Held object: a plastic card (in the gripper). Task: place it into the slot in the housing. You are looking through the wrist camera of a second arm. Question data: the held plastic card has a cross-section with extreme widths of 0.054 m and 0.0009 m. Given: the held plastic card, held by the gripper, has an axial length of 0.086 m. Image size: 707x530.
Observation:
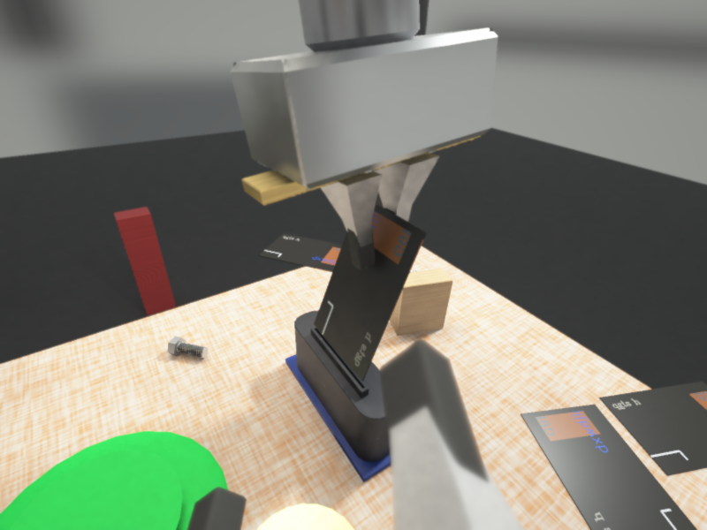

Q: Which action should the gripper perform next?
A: Swing the plastic card's top 18 deg left and 13 deg closer to the camera, pivoting on its tip. Move the plastic card 0.7 mm right and 1.0 mm closer to the camera. Then guide it straight in.
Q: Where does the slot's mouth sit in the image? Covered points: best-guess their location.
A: (337, 355)
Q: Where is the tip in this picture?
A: (336, 350)
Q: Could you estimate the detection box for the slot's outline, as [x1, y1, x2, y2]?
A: [314, 328, 364, 387]
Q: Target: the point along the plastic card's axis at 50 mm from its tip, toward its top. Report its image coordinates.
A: (366, 274)
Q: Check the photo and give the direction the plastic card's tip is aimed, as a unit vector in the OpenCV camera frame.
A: [-0.33, 0.89, 0.31]
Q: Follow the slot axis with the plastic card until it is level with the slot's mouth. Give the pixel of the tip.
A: (336, 354)
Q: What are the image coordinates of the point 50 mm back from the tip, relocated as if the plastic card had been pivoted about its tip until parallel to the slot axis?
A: (337, 279)
